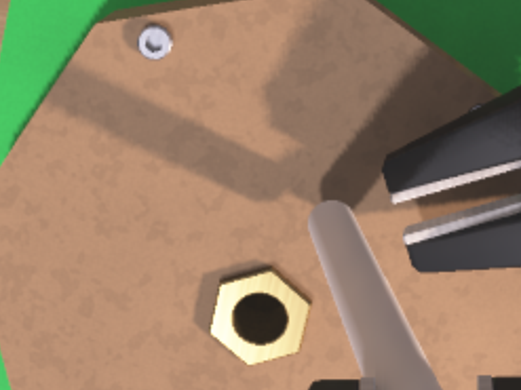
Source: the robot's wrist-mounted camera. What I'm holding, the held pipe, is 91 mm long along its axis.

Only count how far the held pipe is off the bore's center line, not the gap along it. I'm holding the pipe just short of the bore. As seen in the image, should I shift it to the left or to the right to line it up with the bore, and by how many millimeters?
To the left, 12.3 mm

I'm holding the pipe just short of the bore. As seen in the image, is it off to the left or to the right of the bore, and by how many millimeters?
To the right, 12.3 mm

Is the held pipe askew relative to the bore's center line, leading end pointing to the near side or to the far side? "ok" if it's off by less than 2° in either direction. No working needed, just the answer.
ok

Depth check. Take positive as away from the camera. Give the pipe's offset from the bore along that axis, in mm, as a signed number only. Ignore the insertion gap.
-20.5

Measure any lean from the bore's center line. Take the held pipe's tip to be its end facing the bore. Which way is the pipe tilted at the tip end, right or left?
Left

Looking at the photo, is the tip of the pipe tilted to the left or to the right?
To the left.
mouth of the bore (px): (259, 319)
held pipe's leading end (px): (331, 222)
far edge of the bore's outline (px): (259, 344)
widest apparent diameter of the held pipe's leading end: 47 px
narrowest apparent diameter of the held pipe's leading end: 44 px
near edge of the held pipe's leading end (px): (332, 200)
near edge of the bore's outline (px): (260, 293)
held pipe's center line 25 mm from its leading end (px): (353, 273)
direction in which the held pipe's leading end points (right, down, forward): [-0.19, -0.23, 0.96]
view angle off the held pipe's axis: 20°
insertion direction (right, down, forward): [-0.07, -0.21, 0.97]
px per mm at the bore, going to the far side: 5.0
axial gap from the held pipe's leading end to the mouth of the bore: 5.3 mm
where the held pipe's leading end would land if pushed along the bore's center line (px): (330, 213)
